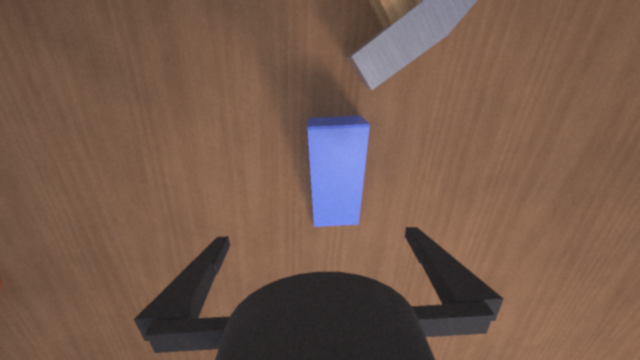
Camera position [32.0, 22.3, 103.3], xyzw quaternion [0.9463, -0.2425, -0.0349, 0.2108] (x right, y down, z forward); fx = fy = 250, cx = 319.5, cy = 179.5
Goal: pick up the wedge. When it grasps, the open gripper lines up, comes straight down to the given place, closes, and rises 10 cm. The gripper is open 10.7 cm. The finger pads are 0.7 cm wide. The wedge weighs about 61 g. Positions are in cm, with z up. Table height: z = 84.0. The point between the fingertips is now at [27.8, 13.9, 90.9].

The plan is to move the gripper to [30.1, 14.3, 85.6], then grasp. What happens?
It's held firmly, and lifts cleanly.

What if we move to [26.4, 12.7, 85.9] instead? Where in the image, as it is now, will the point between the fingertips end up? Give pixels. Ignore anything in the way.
[307, 216]

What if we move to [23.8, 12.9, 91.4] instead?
[269, 276]

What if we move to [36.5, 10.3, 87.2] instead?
[442, 190]

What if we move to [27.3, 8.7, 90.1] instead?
[344, 282]

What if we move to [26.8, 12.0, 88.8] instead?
[317, 242]

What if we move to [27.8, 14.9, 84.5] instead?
[309, 178]

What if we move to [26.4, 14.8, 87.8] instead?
[293, 207]
